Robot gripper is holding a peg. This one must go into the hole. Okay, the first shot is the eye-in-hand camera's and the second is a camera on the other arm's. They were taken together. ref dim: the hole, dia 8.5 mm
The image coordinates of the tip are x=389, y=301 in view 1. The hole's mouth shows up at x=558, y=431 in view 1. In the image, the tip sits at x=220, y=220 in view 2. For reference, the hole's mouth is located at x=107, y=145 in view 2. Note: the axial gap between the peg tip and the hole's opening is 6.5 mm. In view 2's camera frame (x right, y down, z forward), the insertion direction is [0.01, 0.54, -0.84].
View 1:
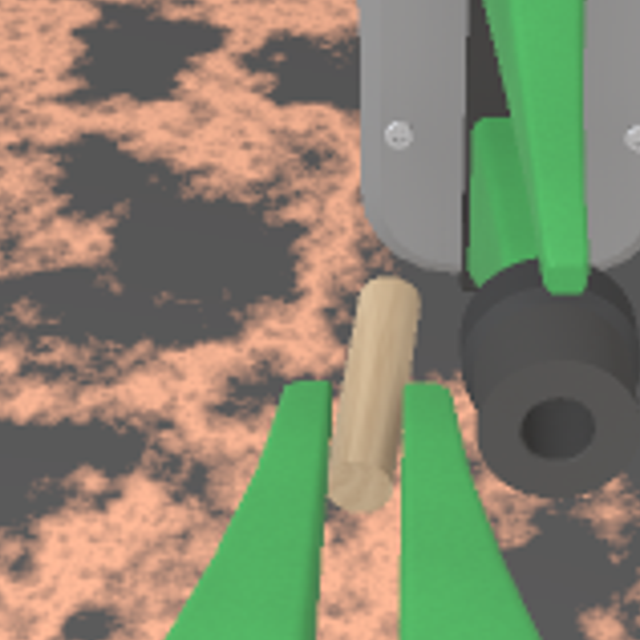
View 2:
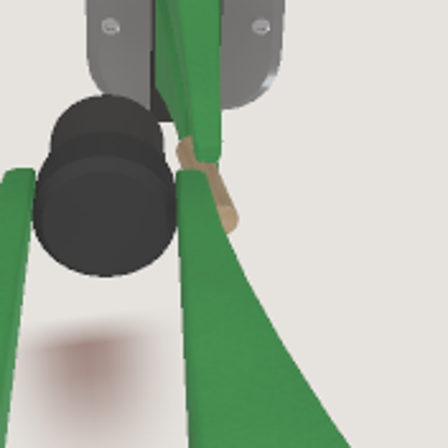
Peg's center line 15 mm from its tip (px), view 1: x=374, y=389
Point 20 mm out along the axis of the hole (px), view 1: x=569, y=532
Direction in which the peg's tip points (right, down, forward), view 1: [0.08, -0.65, 0.75]
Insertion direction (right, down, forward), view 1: [-0.01, -0.55, 0.84]
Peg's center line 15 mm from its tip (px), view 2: x=205, y=183
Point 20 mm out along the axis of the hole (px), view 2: x=109, y=89
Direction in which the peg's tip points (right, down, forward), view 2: [0.15, 0.47, -0.87]
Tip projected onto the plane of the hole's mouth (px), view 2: x=223, y=241
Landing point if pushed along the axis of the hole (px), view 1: x=390, y=273
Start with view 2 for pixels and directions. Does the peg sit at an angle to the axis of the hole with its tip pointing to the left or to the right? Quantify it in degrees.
8° right
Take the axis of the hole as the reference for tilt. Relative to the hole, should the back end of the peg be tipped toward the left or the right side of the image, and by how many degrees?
Toward the right side, 8 degrees
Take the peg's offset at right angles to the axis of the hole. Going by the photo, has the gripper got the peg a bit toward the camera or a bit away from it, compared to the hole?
A bit away from the camera, 20.7 mm.
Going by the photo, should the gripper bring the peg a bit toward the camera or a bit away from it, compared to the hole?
A bit toward the camera, 20.7 mm.
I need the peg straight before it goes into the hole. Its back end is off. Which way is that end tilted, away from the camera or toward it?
Away from the camera.
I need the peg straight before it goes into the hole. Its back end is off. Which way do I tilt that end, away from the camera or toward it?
Toward the camera.
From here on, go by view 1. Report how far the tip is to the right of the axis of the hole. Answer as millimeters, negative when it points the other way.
-18.2
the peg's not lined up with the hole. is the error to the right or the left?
to the left
